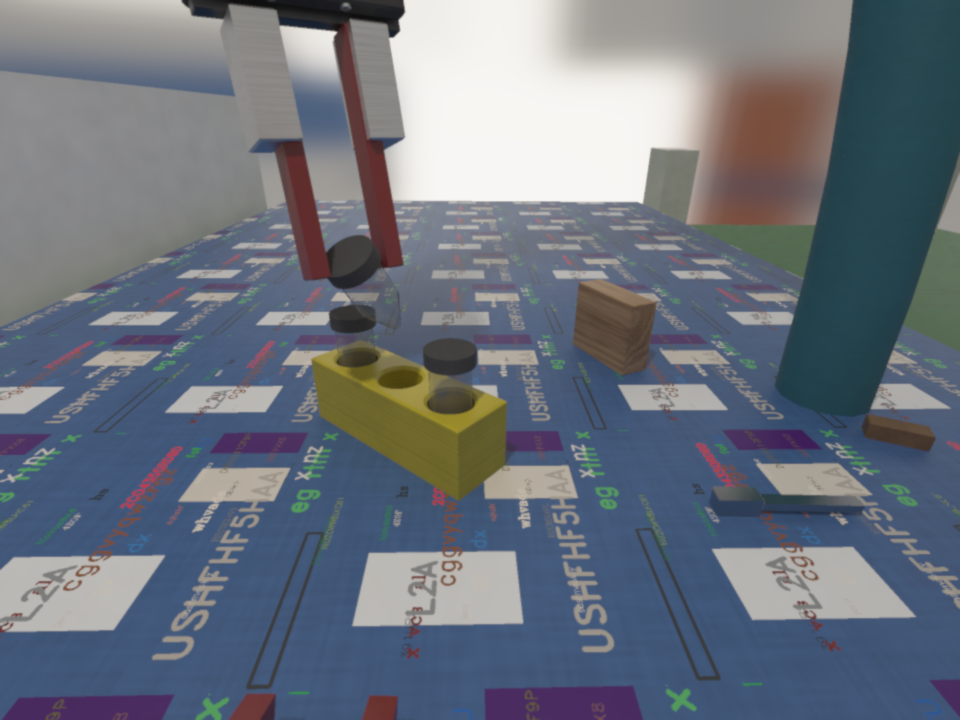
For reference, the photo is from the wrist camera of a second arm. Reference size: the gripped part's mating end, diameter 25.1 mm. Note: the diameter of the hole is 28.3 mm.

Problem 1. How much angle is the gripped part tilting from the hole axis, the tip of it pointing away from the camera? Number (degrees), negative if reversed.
25
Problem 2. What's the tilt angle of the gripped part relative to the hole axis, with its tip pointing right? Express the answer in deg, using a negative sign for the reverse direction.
23
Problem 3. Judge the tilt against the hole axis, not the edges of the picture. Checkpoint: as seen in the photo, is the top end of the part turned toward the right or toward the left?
left
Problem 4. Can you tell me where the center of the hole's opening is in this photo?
[400, 376]
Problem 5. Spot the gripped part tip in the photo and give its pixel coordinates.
[396, 325]
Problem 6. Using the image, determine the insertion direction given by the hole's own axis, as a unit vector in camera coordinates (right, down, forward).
[-0.01, 0.90, 0.44]
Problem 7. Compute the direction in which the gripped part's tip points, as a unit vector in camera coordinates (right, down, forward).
[0.31, 0.56, 0.77]
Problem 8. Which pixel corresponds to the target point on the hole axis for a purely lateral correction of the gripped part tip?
[396, 325]
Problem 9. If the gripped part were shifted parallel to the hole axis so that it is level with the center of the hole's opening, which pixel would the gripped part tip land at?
[400, 376]
